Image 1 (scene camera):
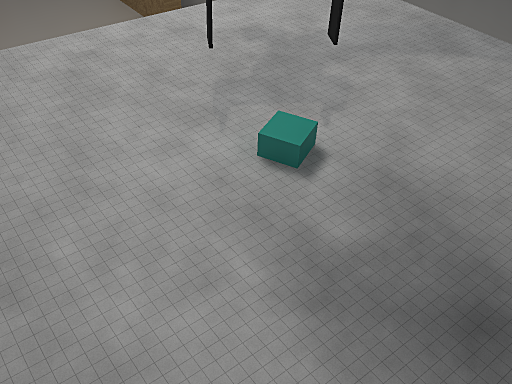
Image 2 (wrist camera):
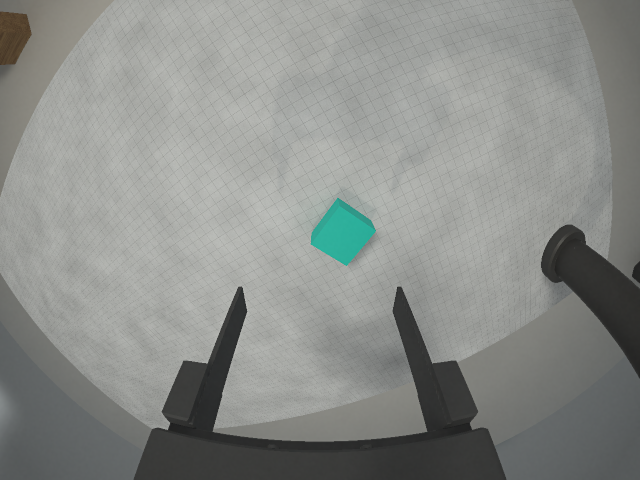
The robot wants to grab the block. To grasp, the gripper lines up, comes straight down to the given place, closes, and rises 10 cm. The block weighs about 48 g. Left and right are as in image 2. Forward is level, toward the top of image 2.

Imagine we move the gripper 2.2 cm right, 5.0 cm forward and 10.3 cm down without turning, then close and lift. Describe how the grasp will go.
The fingers miss it, and close on air.

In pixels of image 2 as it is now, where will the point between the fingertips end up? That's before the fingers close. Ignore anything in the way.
(343, 185)

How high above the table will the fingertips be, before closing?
1.3 cm
